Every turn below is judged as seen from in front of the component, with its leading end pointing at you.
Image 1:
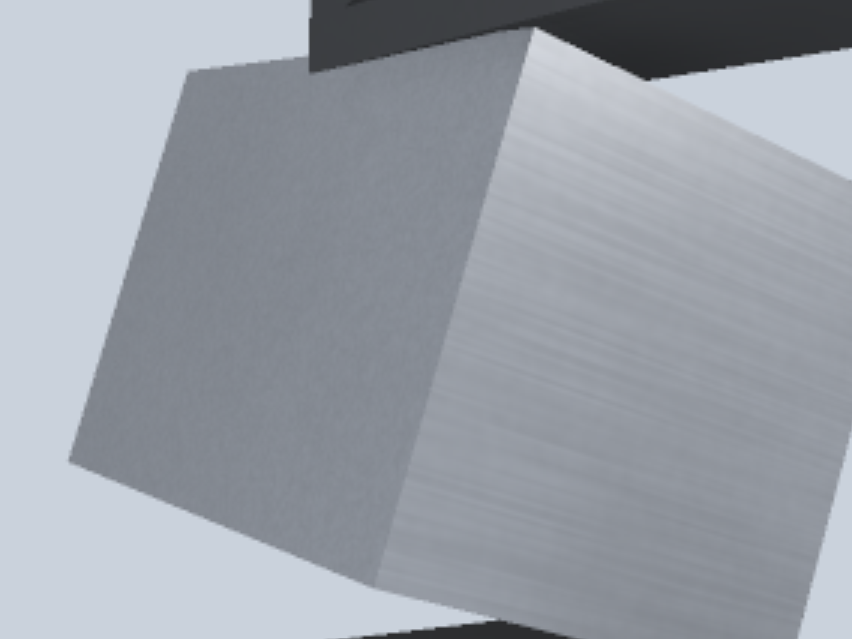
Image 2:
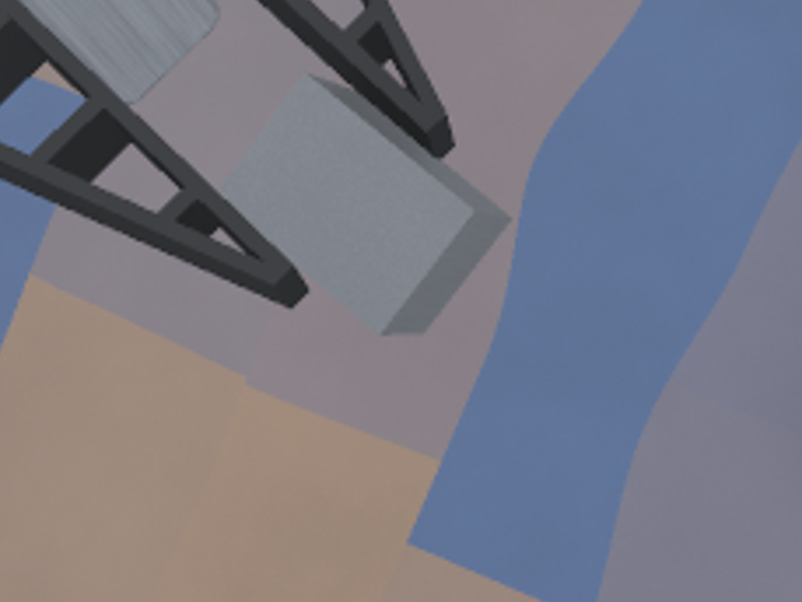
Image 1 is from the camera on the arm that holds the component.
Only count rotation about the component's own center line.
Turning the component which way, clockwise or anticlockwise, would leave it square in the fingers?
clockwise
